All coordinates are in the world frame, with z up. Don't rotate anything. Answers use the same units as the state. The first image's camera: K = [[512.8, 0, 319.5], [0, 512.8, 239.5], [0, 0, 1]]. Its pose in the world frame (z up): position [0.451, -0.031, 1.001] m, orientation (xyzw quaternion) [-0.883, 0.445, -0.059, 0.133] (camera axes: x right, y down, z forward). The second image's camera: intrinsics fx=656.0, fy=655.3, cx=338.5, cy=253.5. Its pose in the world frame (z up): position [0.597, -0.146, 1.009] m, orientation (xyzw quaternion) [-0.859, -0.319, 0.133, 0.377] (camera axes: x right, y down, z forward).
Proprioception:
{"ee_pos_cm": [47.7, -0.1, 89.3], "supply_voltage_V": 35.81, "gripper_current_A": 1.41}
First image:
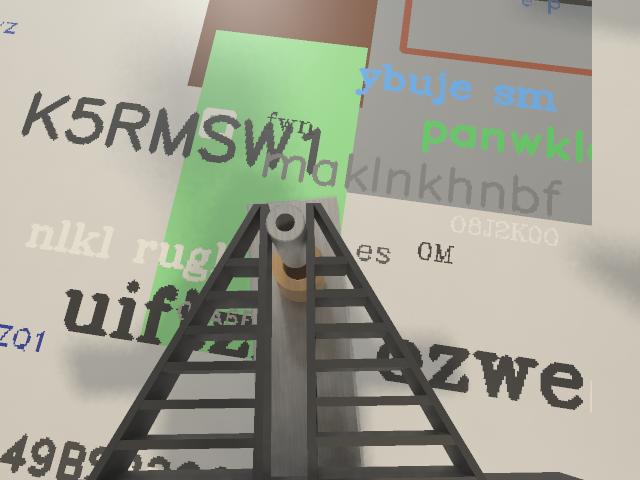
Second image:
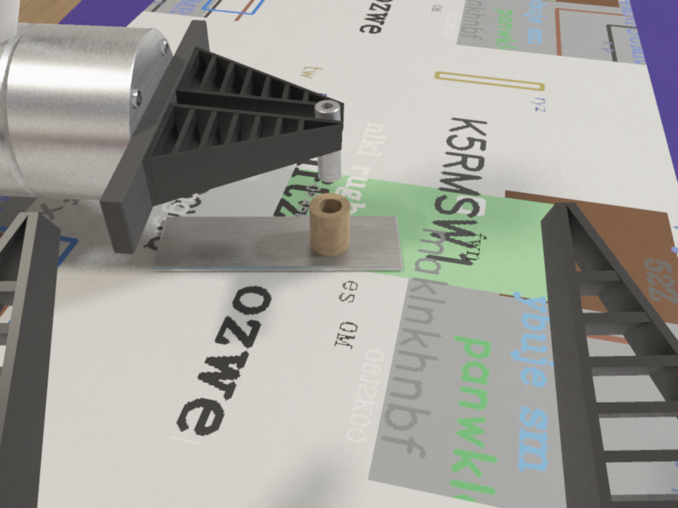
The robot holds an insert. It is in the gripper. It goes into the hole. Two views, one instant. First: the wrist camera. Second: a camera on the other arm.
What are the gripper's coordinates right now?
[47.7, -0.1, 89.3]

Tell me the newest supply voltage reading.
35.81 V

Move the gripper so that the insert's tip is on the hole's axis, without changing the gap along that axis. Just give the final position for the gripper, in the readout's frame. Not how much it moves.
[47.7, -0.1, 89.3]
